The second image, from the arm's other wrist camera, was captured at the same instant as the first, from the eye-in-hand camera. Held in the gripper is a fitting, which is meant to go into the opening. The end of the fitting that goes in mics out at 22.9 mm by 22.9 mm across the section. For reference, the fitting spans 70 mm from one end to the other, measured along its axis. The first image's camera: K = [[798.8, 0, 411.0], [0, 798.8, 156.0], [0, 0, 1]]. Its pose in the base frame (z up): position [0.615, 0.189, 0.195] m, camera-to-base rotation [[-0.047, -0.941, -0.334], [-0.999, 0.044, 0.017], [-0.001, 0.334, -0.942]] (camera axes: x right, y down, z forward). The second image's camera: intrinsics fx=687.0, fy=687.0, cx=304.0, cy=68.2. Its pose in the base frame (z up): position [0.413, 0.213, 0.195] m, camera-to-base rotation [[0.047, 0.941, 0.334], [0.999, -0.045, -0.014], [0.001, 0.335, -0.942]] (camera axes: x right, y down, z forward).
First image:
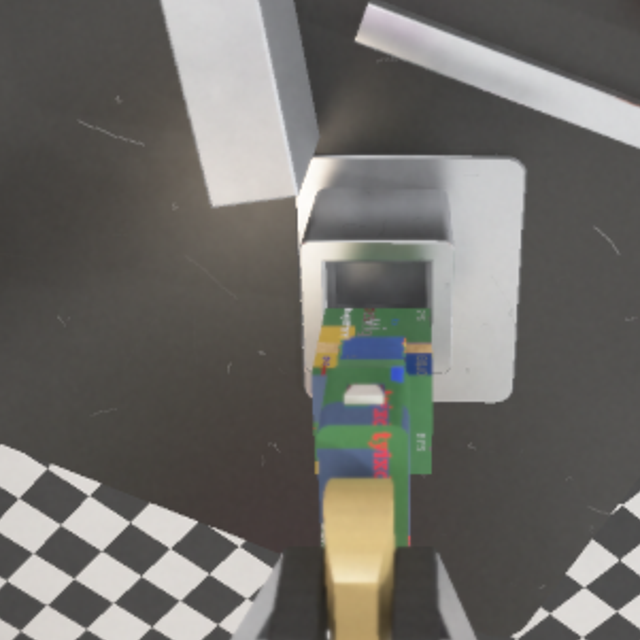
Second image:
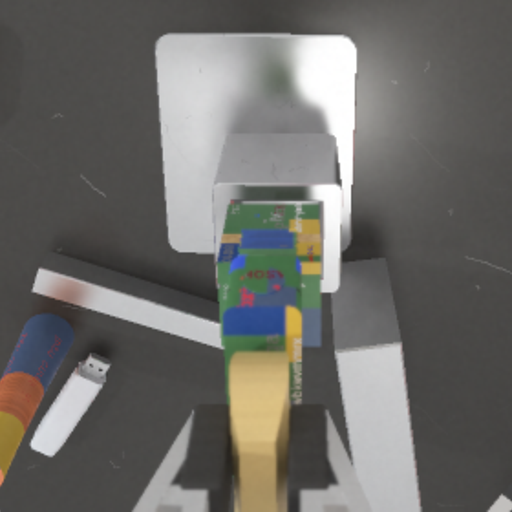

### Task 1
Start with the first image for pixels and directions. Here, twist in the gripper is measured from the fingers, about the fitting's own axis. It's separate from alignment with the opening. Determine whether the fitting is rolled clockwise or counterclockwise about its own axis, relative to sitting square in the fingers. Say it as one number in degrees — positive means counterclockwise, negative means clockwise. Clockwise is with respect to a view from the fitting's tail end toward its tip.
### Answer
0

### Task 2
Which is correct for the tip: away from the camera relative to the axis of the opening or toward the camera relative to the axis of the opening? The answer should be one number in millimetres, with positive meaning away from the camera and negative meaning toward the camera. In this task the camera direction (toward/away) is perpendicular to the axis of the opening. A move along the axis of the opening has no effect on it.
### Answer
+5

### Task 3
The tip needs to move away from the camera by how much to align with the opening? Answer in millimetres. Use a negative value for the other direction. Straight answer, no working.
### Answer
-5

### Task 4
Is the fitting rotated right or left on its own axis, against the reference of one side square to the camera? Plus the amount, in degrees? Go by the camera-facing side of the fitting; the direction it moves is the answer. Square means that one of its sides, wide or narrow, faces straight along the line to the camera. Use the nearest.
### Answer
Left, 5°

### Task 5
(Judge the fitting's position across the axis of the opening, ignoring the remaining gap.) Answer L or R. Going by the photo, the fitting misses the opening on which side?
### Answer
R
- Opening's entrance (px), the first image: [377, 309]
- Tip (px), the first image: [378, 350]
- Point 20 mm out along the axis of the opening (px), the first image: [373, 359]
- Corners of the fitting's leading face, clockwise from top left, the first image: [328, 307], [427, 308], [427, 392], [331, 391]
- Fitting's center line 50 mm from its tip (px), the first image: [365, 522]
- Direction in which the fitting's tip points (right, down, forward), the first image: [0.00, -0.33, 0.94]
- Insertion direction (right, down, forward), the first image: [0.00, -0.33, 0.94]
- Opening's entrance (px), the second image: [277, 240]
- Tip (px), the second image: [274, 240]
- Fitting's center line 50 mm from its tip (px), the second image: [264, 389]
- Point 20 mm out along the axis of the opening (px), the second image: [274, 286]
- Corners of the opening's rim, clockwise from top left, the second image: [233, 202], [321, 203], [319, 276], [236, 276]
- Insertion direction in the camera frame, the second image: [0.00, -0.33, 0.94]
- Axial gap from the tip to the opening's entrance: 8 mm
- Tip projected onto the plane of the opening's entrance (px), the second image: [275, 223]
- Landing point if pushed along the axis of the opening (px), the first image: [380, 330]

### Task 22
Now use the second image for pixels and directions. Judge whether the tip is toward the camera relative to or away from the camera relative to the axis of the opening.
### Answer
Toward
